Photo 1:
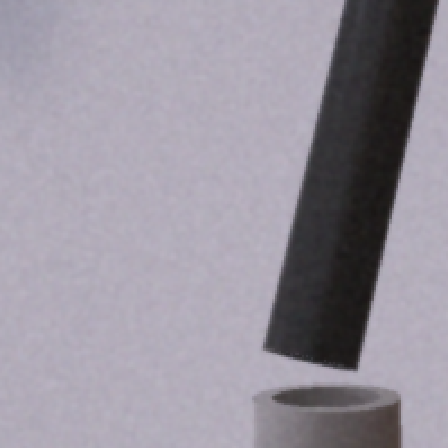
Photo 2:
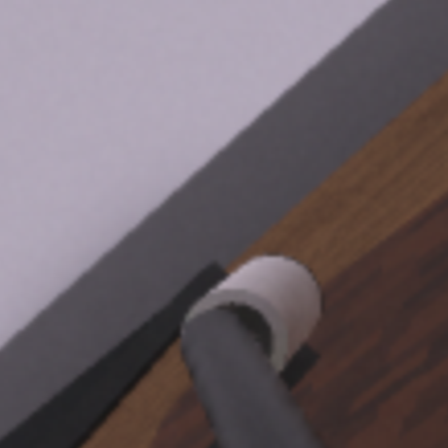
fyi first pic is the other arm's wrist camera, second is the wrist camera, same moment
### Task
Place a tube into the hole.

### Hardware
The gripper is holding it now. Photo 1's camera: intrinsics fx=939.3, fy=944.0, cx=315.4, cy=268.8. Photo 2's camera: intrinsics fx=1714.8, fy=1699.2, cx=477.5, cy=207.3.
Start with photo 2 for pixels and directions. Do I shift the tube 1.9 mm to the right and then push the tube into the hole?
Not yet. Tilt the tube's tail end 18 degrees to the left, pivoting on its tip. Then make that move, and guide it straight in.
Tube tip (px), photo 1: (309, 360)
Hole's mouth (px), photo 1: (326, 396)
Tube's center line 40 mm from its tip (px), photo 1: (388, 16)
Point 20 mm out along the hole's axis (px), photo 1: (324, 211)
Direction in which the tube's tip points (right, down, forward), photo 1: [-0.22, 0.96, -0.15]
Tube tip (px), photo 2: (215, 343)
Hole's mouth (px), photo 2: (234, 341)
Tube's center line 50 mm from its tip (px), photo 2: (257, 421)
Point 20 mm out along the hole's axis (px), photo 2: (204, 370)
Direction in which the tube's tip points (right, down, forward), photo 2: [-0.25, -0.11, 0.96]
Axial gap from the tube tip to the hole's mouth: 4.1 mm
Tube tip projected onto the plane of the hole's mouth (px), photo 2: (222, 338)
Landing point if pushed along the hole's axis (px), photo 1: (310, 398)
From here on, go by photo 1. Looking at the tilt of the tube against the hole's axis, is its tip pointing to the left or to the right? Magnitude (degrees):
Left, 14 degrees
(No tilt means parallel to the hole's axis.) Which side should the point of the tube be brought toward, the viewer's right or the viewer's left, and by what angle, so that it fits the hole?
The viewer's right, 14°
